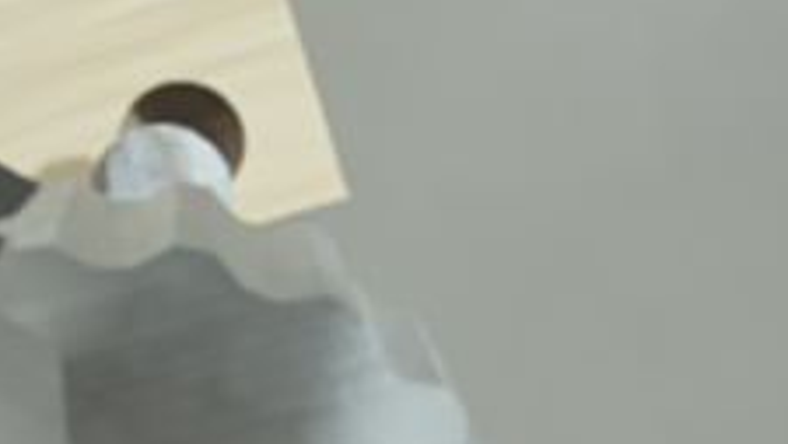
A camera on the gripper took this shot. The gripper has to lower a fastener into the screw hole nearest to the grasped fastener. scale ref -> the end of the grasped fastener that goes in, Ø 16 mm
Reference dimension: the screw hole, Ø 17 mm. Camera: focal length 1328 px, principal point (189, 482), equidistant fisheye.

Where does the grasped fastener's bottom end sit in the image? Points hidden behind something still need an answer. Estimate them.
(161, 193)
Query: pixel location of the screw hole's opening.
(181, 142)
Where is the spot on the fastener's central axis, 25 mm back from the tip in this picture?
(154, 254)
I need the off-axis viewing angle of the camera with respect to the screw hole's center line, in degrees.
13.1
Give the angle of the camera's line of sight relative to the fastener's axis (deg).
13.2
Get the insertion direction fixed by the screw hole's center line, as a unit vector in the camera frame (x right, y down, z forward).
[0.03, -0.46, 0.89]
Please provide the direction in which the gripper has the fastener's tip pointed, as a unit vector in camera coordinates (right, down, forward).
[0.00, -0.43, 0.90]
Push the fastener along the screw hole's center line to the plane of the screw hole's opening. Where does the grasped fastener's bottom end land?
(171, 136)
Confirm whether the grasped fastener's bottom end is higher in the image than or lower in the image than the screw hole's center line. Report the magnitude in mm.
0.9 mm higher
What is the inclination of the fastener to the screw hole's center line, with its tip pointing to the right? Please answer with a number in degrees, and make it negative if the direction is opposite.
-1.4
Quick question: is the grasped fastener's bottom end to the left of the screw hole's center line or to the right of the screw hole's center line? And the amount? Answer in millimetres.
1.4 mm left
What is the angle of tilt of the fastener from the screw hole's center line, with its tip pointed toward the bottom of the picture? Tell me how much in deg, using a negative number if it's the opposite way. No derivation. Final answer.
2.0
